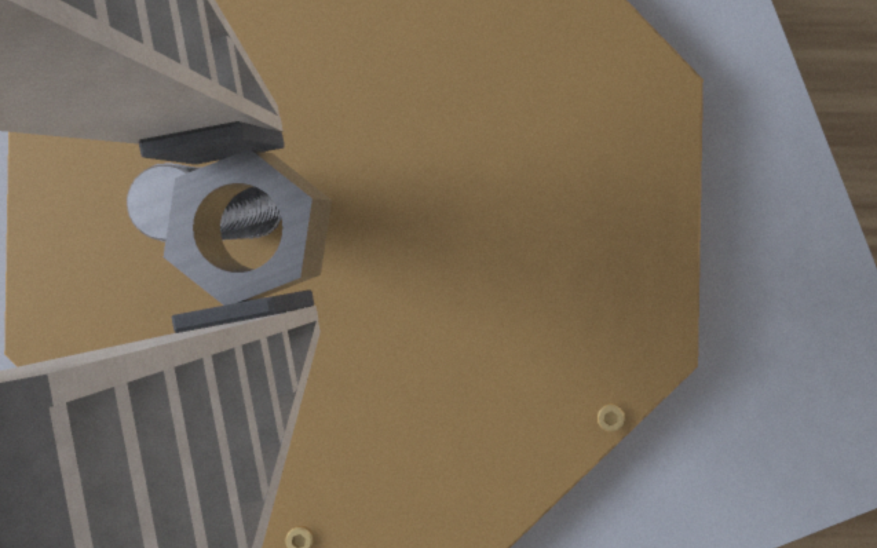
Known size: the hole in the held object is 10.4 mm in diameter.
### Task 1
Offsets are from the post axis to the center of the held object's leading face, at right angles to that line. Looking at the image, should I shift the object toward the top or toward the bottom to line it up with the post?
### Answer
Shift it toward the top of the image.
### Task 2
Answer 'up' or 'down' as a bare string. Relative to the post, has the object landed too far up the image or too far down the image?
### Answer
down
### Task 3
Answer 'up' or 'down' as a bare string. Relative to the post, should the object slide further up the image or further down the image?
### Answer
up
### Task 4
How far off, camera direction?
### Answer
13.3 mm too close to the camera.
